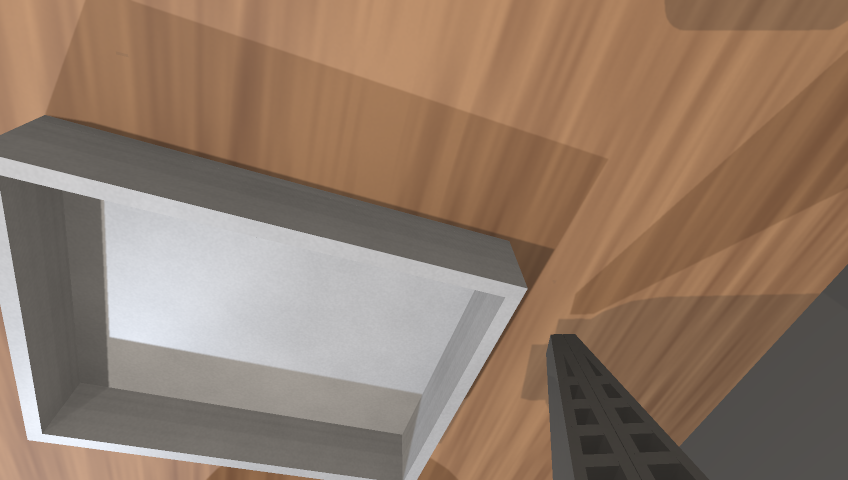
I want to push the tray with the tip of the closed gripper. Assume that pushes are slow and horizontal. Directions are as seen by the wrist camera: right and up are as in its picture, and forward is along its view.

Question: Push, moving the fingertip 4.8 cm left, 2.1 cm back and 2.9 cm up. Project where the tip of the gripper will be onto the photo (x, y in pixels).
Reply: (396, 247)

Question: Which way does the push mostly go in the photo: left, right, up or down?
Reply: left

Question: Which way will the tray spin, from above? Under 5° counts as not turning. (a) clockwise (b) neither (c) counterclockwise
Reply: c

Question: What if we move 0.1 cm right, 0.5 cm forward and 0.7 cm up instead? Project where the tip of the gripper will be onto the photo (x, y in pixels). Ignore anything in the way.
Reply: (559, 317)
